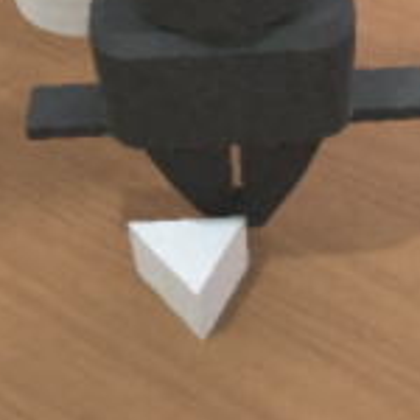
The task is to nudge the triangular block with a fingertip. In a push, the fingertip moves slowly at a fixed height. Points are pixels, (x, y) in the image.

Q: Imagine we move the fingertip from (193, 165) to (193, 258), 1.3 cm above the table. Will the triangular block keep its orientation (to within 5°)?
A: Yes.
